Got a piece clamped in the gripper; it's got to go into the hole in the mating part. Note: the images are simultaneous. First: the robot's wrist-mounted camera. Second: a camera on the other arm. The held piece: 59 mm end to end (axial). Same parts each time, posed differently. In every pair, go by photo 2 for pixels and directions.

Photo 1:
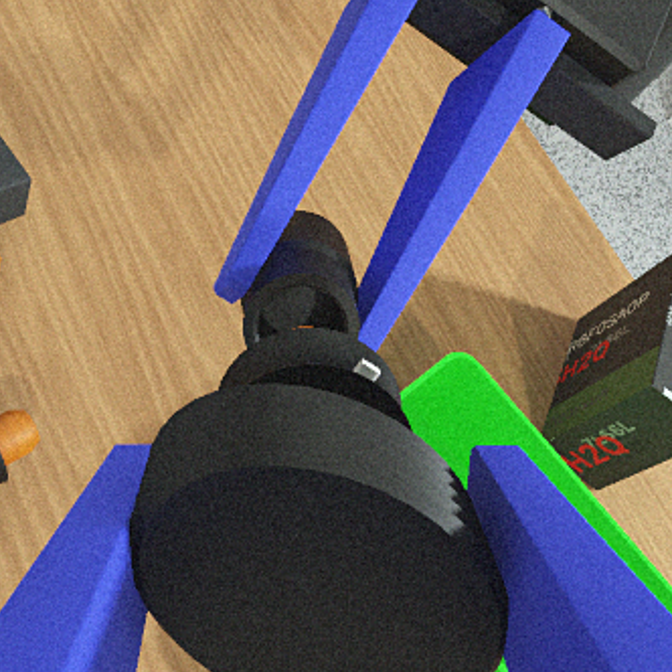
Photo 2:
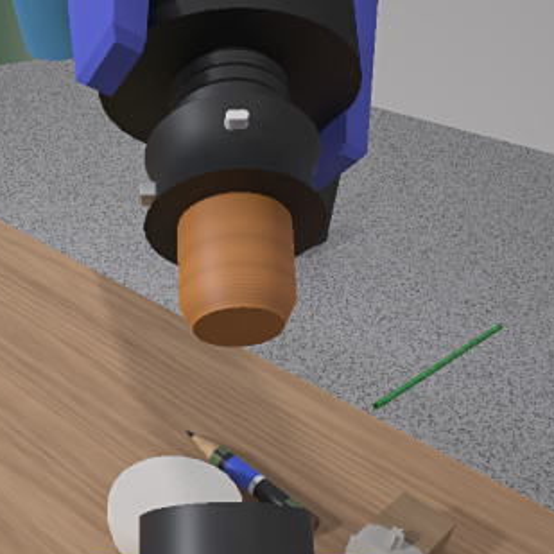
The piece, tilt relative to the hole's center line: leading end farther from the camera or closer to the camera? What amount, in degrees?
0 deg
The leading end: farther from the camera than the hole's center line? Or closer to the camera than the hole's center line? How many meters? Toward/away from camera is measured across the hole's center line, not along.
Closer, 0.004 m
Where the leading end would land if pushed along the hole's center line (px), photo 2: x=244, y=513
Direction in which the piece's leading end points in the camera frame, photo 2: [0.01, 0.96, -0.30]

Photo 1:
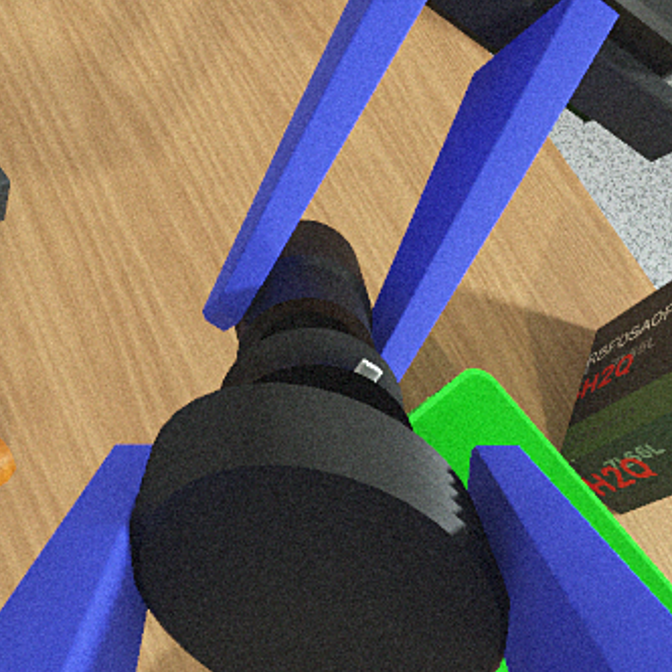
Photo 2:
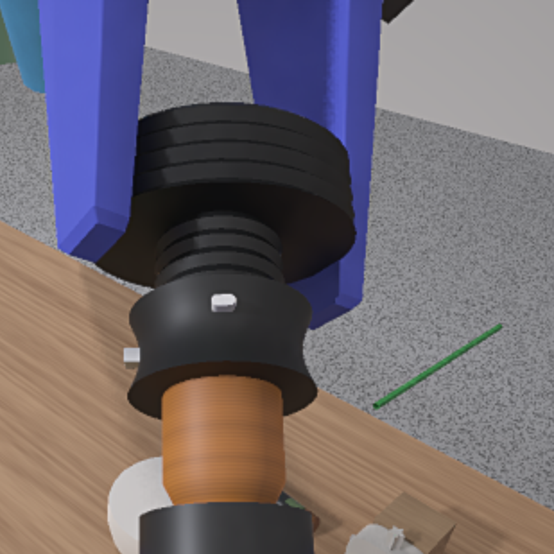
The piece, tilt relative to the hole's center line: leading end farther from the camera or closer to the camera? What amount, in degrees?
0 deg
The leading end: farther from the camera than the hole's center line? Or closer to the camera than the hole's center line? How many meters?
0.000 m
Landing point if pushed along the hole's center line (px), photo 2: x=224, y=518
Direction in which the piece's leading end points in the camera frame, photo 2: [0.00, 0.95, -0.30]

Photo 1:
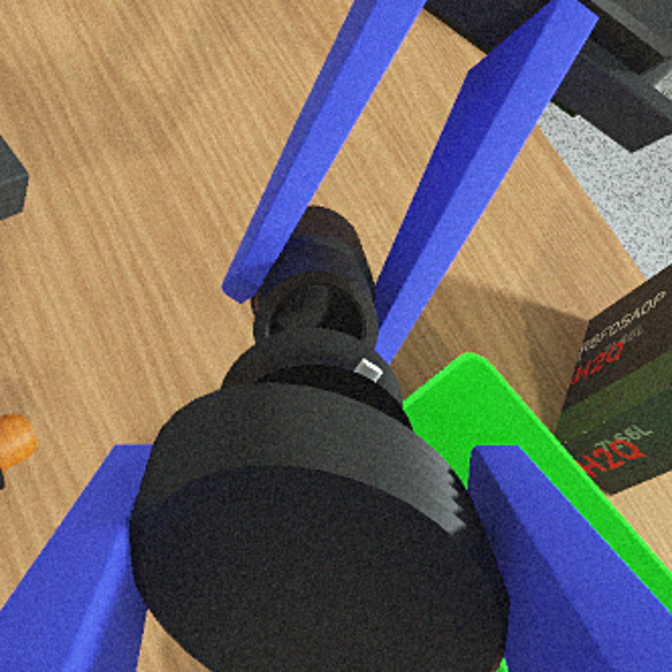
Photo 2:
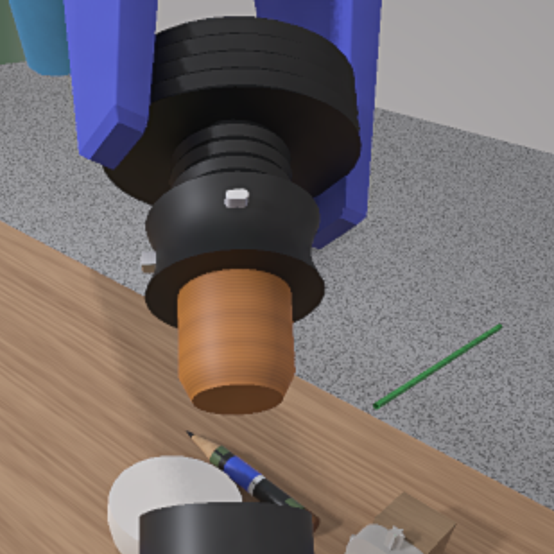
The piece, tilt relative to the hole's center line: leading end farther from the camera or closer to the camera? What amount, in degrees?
0 deg
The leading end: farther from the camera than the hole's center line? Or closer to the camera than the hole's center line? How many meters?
Farther, 0.001 m
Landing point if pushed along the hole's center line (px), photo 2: x=241, y=519
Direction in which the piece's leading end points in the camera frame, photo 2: [0.00, 0.95, -0.30]
